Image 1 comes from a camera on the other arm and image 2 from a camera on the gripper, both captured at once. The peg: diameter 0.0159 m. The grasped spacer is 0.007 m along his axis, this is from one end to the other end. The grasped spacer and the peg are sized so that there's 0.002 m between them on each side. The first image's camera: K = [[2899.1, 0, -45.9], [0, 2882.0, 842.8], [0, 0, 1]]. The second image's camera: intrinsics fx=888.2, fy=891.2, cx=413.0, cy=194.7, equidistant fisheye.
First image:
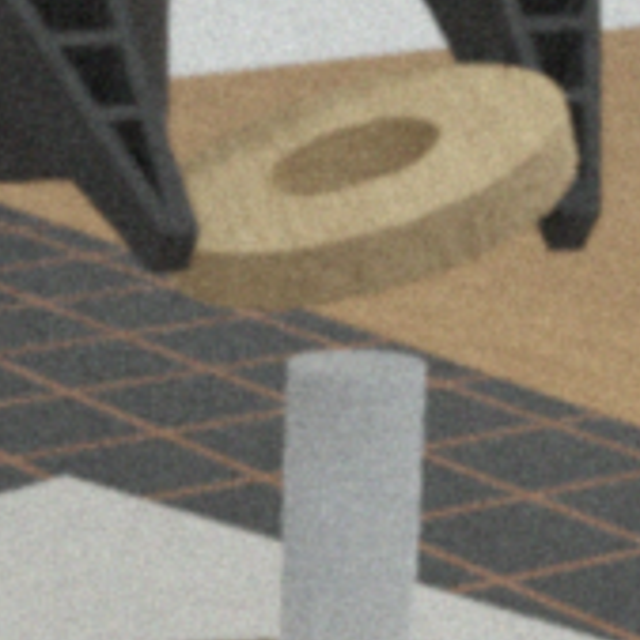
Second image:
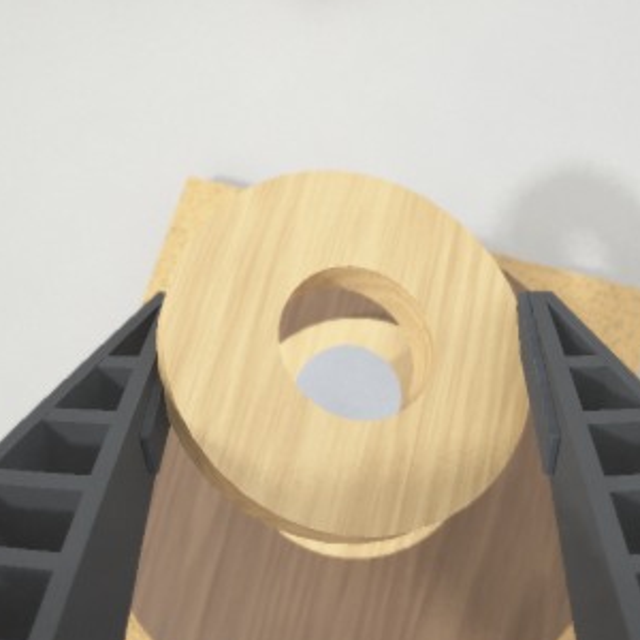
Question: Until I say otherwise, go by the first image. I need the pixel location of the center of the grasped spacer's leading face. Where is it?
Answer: (368, 212)
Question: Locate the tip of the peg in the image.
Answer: (356, 362)
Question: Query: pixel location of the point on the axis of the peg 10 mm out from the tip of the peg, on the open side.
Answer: (359, 276)
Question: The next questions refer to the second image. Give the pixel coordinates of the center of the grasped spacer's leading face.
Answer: (341, 359)
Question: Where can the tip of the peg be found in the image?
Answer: (346, 397)
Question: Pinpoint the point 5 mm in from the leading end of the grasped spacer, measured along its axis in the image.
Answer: (353, 346)
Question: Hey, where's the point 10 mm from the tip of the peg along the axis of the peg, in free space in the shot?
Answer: (343, 384)
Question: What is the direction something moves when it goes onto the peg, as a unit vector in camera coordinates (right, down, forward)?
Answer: [-0.03, 0.39, 0.92]
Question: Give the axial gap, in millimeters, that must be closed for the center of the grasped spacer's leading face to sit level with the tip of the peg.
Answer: 17.5 mm
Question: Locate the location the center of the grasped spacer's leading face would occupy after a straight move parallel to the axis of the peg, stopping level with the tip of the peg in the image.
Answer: (346, 385)
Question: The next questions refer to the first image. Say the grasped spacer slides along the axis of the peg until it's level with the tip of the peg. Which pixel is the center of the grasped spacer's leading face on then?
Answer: (362, 365)
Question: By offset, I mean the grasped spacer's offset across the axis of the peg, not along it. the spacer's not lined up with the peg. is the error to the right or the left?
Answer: to the right
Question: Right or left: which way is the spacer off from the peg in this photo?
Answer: It's off to the right.
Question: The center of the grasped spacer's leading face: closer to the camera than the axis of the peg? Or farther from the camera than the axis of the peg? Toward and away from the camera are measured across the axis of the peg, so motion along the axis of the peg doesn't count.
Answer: Closer
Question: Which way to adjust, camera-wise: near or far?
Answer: Far.
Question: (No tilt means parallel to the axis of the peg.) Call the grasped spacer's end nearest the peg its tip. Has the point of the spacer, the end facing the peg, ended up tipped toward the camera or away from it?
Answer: Away from it
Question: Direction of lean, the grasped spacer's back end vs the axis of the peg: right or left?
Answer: Left
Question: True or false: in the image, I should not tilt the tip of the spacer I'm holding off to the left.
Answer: False
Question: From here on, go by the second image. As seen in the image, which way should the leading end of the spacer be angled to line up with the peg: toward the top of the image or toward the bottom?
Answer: top
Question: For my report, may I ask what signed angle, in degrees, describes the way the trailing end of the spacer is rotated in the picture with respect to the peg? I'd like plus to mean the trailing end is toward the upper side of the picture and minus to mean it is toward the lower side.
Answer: +7°
